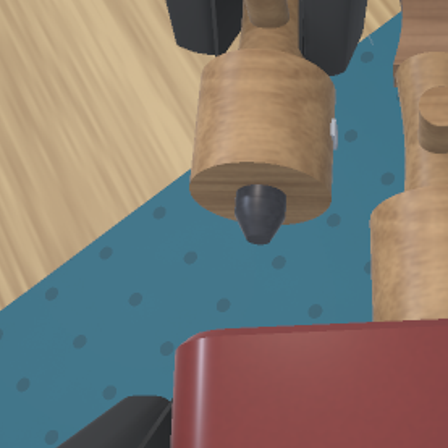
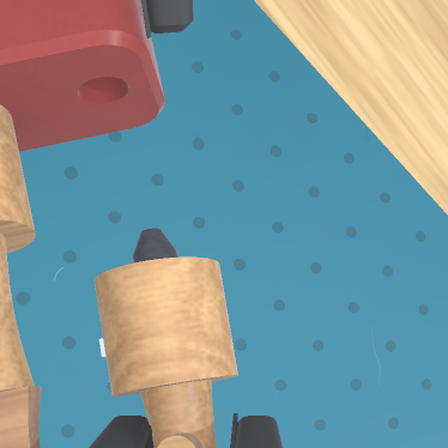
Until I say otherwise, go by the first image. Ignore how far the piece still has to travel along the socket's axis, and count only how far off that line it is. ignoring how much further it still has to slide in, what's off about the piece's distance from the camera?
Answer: it's too far
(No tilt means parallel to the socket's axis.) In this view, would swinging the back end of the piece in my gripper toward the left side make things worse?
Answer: No
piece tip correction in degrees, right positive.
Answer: 2.8
